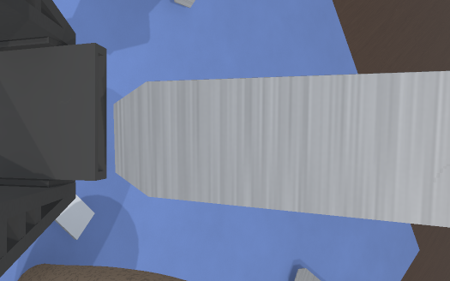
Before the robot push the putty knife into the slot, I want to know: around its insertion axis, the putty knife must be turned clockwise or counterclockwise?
Clockwise
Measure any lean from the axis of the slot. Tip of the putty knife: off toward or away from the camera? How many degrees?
Away, 8°
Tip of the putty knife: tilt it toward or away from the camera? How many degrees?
Toward, 8°
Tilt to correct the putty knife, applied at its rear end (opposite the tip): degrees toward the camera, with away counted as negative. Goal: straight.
-8°
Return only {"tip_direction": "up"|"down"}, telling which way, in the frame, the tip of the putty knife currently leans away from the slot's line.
{"tip_direction": "up"}
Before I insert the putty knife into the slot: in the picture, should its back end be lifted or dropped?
Lifted
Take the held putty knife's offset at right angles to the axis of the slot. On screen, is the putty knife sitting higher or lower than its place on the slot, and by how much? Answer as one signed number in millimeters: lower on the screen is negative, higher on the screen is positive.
-5.9 mm
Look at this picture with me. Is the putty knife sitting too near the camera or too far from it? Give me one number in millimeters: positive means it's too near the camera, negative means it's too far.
+2.8 mm
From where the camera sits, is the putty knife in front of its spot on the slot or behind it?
in front
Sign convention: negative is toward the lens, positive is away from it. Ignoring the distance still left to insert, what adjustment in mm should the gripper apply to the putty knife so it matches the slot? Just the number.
2.8
